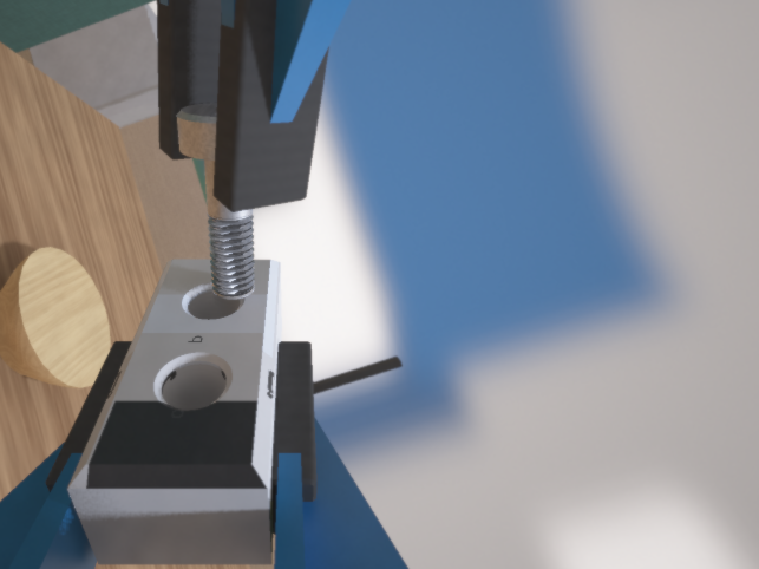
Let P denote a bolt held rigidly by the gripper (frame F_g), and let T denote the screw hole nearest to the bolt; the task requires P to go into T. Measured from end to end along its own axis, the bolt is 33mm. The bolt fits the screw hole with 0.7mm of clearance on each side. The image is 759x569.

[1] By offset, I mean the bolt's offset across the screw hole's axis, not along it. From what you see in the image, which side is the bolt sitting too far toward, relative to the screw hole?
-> The right

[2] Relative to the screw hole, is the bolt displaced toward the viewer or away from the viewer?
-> Away from the viewer

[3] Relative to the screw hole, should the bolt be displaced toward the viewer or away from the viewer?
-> Toward the viewer

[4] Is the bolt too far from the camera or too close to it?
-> Too far from the camera, by 1.8 mm.

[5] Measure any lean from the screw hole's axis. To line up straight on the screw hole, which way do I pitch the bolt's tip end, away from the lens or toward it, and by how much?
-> Away from the lens, 5°

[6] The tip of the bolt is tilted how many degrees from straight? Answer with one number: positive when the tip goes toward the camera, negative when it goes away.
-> +5°

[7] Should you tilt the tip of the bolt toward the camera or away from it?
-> away

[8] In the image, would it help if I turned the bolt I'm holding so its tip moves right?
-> Yes

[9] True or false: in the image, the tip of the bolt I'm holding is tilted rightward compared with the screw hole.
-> False

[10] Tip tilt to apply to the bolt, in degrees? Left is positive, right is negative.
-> -2°
